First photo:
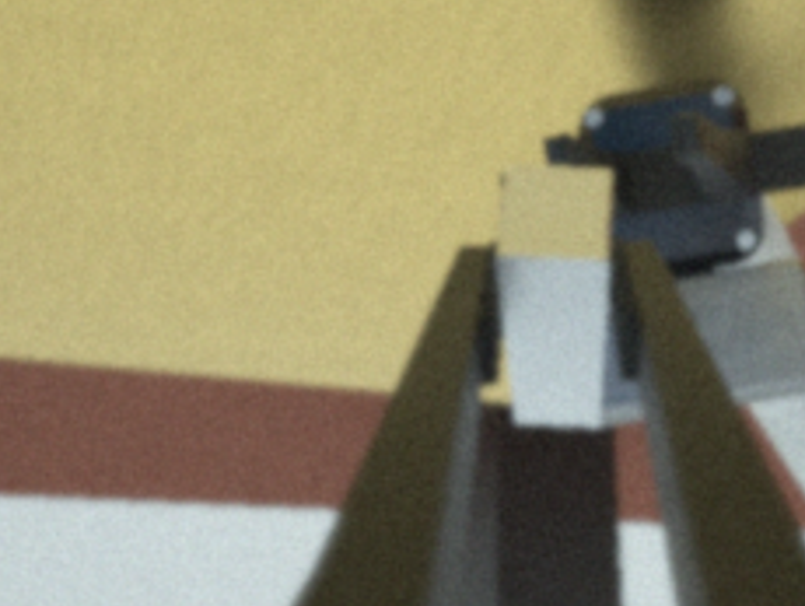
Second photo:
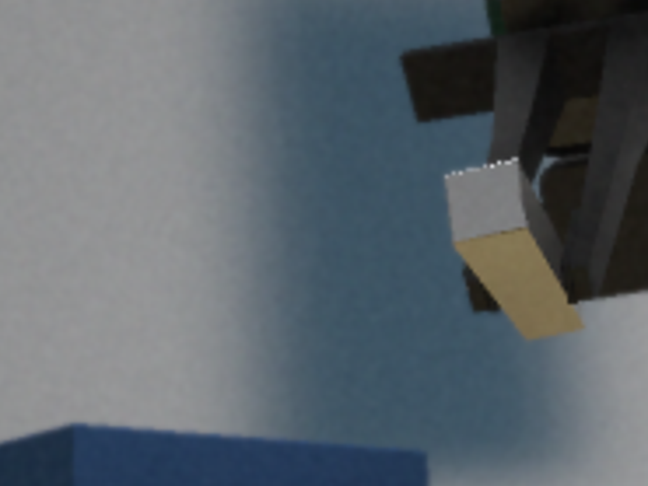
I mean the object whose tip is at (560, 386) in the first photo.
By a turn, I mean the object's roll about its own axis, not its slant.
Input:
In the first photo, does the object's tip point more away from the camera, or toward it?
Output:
away
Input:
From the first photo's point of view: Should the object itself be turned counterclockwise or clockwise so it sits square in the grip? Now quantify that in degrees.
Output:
counterclockwise, 5.1 deg
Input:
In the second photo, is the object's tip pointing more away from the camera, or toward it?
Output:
toward
